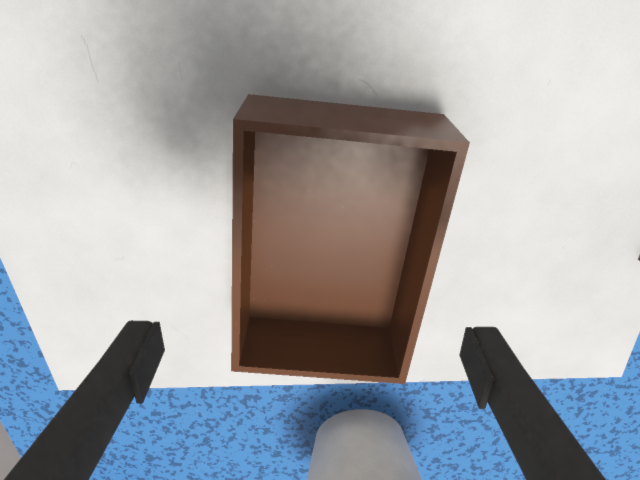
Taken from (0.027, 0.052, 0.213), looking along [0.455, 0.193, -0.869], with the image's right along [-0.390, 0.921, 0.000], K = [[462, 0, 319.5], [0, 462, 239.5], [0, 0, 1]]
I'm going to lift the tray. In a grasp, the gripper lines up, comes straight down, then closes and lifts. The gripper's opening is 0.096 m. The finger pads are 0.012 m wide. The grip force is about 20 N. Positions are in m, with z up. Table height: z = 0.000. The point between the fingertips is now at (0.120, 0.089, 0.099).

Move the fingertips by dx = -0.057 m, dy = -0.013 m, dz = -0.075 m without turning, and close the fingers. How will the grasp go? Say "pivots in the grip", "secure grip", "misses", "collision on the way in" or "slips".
slips

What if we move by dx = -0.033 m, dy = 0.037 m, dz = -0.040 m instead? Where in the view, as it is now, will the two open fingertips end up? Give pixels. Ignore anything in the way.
(312, 232) and (563, 237)

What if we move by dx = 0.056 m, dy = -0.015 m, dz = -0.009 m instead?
(97, 409) and (345, 413)

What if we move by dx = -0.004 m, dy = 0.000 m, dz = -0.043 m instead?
(197, 254) and (438, 258)

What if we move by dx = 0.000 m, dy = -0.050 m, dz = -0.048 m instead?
(71, 214) and (318, 219)

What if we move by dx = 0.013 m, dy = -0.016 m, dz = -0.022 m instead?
(128, 307) and (389, 312)
